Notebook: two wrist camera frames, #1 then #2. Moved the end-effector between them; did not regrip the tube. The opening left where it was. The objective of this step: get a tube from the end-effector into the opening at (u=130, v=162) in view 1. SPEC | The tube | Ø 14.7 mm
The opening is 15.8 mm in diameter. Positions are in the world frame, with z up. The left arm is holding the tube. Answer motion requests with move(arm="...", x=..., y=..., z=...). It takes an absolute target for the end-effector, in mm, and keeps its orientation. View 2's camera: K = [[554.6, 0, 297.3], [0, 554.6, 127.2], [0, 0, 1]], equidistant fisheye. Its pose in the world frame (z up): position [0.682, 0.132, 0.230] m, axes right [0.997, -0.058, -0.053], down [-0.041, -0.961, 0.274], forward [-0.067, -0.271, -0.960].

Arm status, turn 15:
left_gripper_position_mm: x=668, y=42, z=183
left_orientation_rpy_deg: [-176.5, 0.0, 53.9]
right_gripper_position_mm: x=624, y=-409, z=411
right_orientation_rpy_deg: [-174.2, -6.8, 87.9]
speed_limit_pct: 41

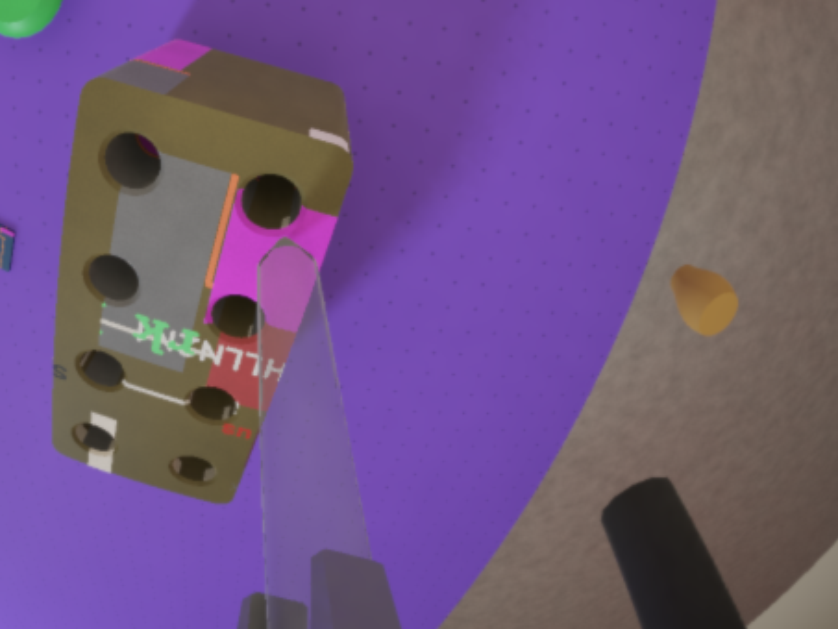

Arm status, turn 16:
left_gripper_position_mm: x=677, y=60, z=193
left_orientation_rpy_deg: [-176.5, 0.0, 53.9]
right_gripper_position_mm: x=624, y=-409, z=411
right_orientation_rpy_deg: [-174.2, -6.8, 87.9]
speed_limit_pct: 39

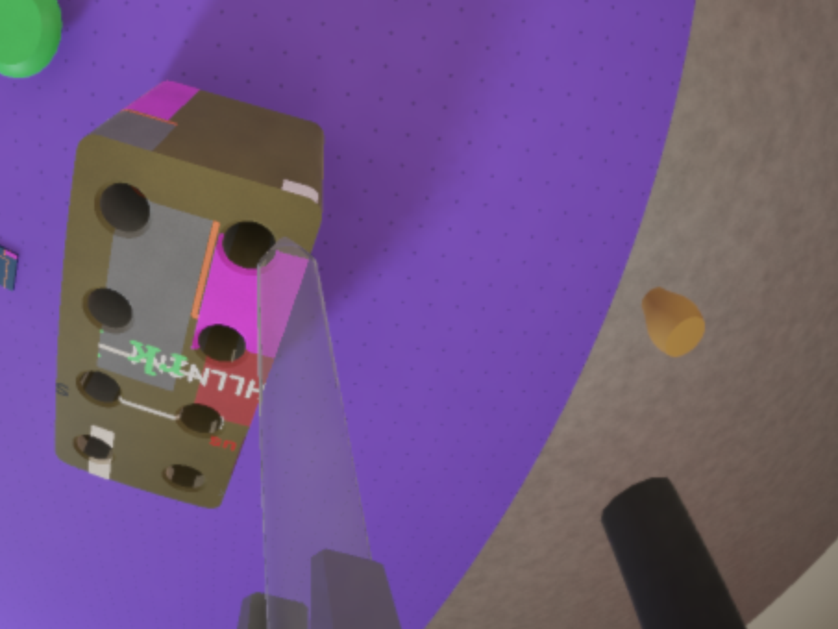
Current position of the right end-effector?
x=624, y=-409, z=411

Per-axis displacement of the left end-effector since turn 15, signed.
x=9, y=18, z=10

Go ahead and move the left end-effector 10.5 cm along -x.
move(arm="left", x=572, y=60, z=193)
